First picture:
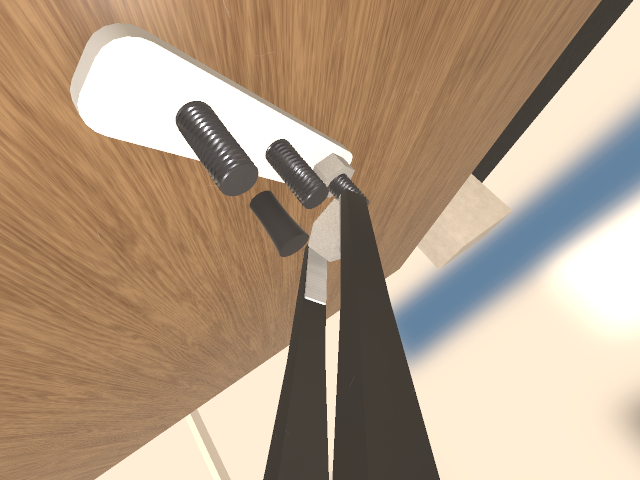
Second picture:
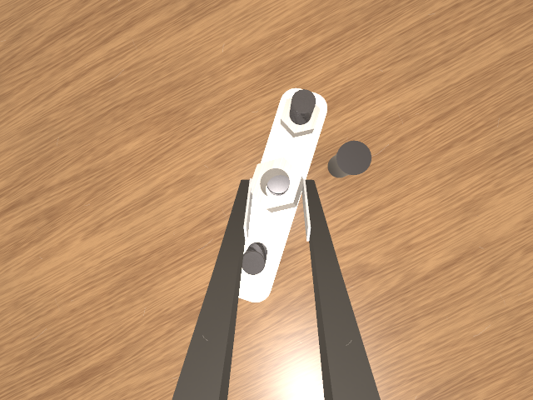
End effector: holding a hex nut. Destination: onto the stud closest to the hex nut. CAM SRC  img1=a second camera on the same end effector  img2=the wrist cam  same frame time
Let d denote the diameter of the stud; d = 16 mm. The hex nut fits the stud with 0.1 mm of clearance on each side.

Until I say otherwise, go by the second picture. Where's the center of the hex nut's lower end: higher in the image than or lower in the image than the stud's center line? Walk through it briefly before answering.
Leading end at x=279, y=188, stud at x=278, y=182
Gap along the axis ≈ 14.6 mm
Pushed straight on, it lands at x=279, y=189
Its miss has a component of 7.8 px toward the bottom of the picture
Scale that way ≈ 1.58 px/mm
Offset = 7.8 / 1.58 = 4.9 mm
Answer: Lower

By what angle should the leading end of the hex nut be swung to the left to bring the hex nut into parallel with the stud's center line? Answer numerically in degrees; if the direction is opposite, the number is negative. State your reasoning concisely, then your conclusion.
Leading end at x=279, y=188
10 mm back along its center line: x=276, y=184
If it were straight, that would be at x=279, y=187
The difference has a component of 3.6 px to the left
At about 1.84 px/mm, that's 3.6 / 1.84 = 2.0 mm
Its rear end leans asin(2.0 / 10) = 12° that way, so its leading end points to the right
Answer: +12

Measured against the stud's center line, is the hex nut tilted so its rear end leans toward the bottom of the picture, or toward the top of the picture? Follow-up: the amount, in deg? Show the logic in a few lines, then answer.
Leading end at x=279, y=188
10 mm back along its center line: x=276, y=184
If it were straight, that would be at x=279, y=187
The difference has a component of 3.2 px toward the top of the picture
At about 1.84 px/mm, that's 3.2 / 1.84 = 1.7 mm
Its rear end leans asin(1.7 / 10) = 10° that way, so its leading end points toward the bottom of the picture
Answer: 10° up
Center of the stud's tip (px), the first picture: x=317, y=198
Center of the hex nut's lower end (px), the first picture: x=327, y=222
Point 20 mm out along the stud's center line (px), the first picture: x=340, y=227
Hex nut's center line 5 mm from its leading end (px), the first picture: x=335, y=227
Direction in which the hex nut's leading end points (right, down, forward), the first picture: [-0.76, -0.55, 0.34]
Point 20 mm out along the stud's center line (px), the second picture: x=278, y=179
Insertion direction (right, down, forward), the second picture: [0.05, 0.01, 1.00]
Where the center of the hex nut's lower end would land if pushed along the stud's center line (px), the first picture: x=309, y=200
